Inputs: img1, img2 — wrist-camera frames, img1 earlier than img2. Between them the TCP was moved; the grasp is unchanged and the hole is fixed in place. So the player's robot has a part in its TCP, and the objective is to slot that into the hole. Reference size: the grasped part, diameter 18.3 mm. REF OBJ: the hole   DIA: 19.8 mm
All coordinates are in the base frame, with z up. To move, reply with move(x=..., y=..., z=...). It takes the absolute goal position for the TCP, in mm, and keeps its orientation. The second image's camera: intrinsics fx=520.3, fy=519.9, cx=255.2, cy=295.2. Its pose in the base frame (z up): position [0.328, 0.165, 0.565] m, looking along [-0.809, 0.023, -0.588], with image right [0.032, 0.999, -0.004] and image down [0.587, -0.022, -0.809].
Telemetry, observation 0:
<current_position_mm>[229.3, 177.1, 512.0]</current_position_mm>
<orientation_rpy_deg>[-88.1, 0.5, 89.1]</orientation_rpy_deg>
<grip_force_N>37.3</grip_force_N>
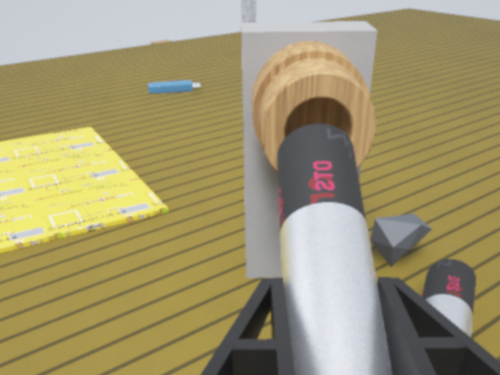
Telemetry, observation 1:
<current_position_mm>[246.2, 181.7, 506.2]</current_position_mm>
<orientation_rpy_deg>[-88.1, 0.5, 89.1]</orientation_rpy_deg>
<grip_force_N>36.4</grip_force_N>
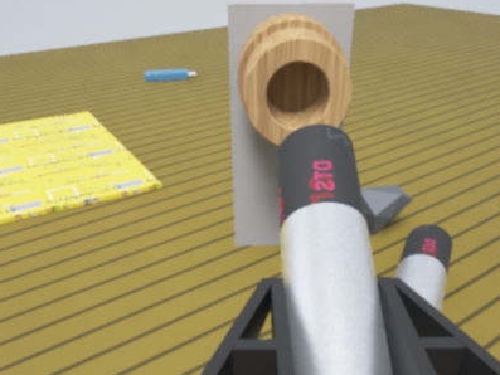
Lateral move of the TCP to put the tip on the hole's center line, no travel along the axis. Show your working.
Now at [246.2, 181.7, 506.2]
Move by [0.0, 0.4, 1.1]
x: 246.2 + 0.0 = 246.2
y: 181.7 + 0.4 = 182.1
z: 506.2 + 1.1 = 507.3
Final answer: move(x=246.2, y=182.1, z=507.3)
